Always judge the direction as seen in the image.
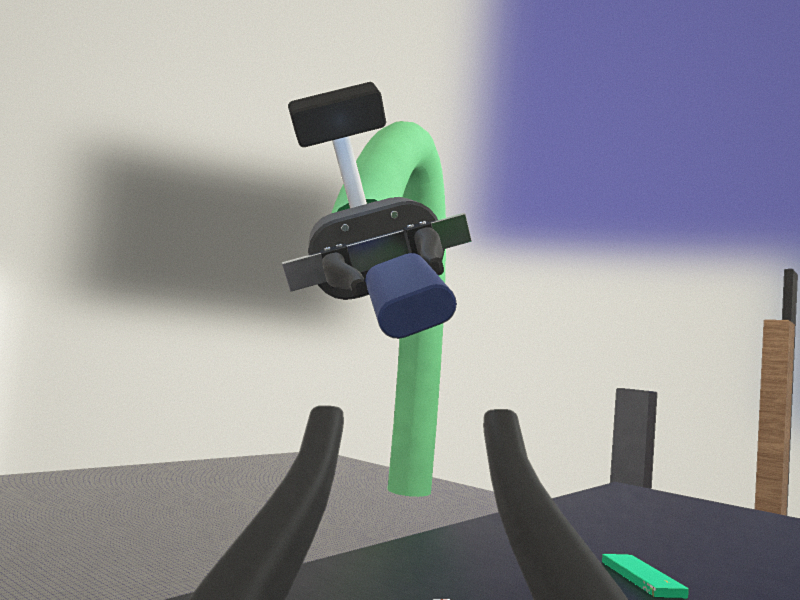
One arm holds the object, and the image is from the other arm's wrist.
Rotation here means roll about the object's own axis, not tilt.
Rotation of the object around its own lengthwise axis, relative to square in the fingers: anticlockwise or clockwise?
anticlockwise
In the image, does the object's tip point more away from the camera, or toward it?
toward
